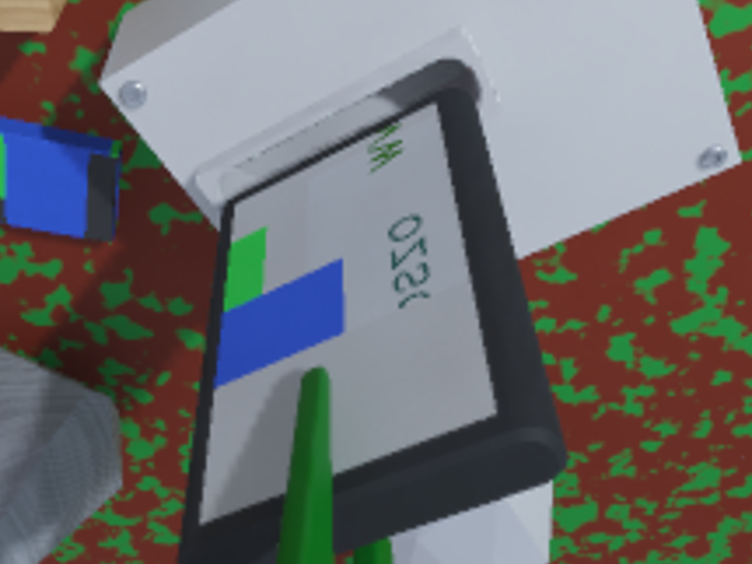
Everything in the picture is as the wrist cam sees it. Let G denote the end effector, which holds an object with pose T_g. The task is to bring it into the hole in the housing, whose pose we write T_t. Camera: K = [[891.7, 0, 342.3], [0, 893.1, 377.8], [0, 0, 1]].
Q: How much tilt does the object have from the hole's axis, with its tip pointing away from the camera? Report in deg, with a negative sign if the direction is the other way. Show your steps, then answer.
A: If it were straight, the object would be seen about 32° from end-on
It's seen about 32° from end-on
Its rear end leans 32 - 32 = 0°
Answer: 0

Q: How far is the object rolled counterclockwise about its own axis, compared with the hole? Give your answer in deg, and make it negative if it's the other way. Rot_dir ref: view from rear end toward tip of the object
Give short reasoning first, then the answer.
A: Across its tip, its midline runs from (233, 222) to (468, 104)
Matched to the hole, that would run from (233, 222) to (468, 104)
So it's rolled about 0°
Answer: 0
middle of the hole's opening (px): (344, 146)
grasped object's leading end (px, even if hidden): (345, 166)
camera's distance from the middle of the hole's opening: 21.0 cm
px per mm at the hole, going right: 4.4
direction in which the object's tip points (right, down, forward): [-0.02, -0.71, 0.71]
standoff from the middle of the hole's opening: 8.1 mm
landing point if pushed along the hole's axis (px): (344, 146)
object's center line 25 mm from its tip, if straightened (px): (348, 233)
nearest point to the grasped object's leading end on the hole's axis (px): (345, 166)
